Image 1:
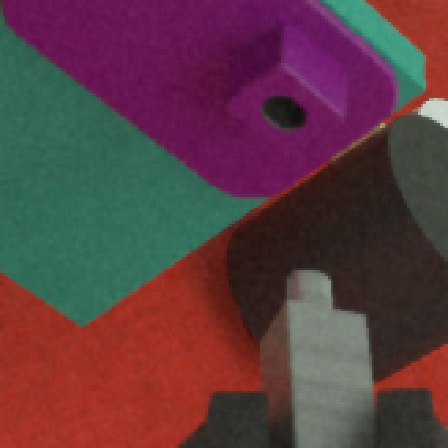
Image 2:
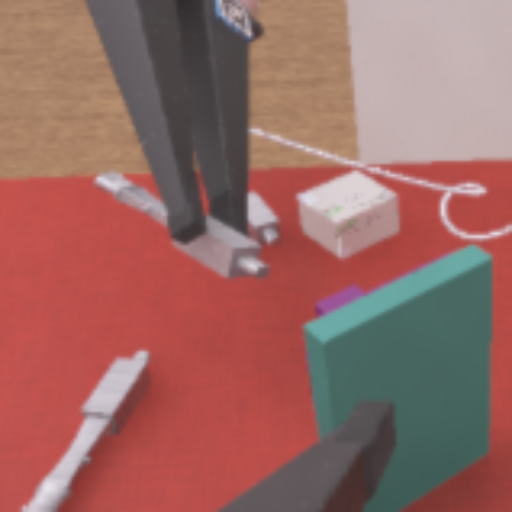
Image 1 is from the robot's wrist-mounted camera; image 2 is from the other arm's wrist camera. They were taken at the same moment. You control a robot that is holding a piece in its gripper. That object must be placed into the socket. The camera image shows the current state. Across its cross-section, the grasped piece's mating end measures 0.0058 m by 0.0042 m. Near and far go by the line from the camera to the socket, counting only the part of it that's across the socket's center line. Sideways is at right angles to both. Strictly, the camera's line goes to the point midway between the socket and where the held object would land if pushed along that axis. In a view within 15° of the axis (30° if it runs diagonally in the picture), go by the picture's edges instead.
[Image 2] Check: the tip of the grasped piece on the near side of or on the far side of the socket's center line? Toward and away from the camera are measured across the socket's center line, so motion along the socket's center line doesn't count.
near side

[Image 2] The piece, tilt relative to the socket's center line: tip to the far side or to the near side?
far side

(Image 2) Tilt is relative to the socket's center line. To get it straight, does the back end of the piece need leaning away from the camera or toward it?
Away from the camera

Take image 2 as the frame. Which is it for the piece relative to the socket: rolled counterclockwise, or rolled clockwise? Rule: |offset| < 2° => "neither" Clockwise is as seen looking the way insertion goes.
counterclockwise

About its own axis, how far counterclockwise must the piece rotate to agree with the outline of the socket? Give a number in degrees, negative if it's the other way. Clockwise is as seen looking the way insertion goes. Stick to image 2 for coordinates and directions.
-24

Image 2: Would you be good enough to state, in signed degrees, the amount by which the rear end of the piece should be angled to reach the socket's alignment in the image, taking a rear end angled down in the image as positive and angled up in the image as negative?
-7°

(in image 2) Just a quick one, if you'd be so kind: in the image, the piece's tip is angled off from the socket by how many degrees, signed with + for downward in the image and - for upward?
-7°

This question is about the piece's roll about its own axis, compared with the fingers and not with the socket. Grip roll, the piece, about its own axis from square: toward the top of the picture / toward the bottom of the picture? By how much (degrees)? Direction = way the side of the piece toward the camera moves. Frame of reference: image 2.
24° down
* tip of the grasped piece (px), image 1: (308, 280)
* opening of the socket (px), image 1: (284, 113)
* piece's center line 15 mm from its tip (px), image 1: (315, 375)
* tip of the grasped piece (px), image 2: (262, 272)
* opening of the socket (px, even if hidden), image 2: (337, 310)
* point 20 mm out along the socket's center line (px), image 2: (297, 278)
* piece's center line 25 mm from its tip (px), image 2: (208, 240)
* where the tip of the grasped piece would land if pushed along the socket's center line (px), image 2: (318, 318)
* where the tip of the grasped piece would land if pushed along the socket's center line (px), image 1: (315, 137)

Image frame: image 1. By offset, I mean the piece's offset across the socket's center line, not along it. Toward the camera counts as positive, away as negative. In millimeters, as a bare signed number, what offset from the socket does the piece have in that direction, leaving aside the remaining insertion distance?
-4
